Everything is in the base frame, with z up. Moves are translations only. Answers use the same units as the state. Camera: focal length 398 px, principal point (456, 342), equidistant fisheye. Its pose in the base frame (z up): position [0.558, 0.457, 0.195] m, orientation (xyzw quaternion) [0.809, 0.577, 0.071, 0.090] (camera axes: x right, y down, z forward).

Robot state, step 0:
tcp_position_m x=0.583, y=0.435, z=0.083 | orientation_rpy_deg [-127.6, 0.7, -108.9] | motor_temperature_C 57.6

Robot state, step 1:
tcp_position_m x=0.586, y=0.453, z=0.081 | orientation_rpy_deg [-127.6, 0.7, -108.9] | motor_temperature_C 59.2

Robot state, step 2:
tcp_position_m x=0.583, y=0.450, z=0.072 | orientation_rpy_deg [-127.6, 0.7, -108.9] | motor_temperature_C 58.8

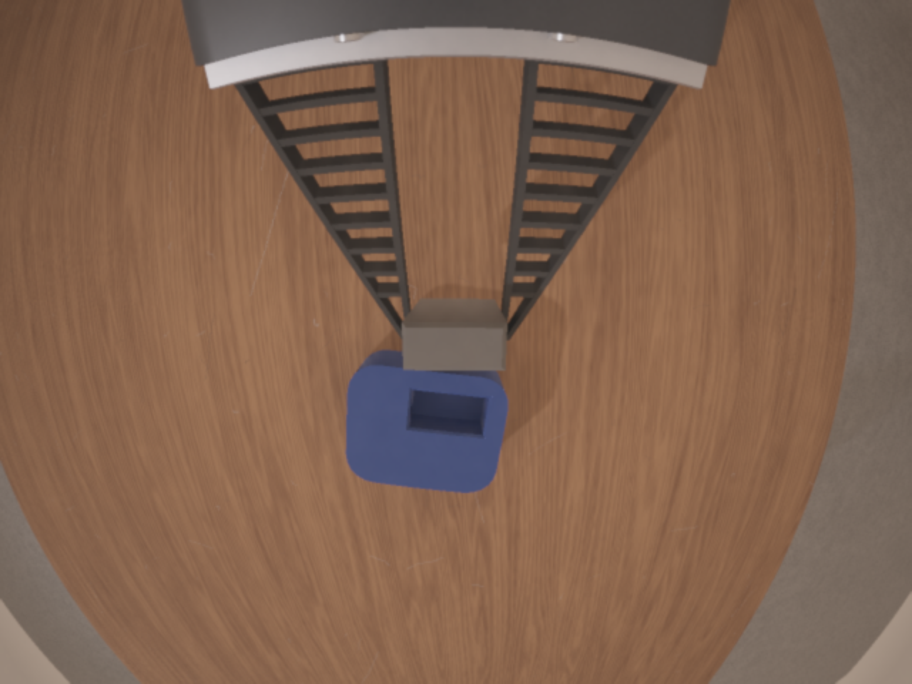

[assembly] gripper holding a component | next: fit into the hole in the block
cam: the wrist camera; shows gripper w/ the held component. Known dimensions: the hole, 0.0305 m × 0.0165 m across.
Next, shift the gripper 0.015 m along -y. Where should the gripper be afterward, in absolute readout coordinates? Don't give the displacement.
x=0.583, y=0.435, z=0.072
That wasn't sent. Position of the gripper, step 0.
x=0.583, y=0.435, z=0.083
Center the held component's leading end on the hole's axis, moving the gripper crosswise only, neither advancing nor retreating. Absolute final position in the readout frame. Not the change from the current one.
x=0.620, y=0.434, z=0.072
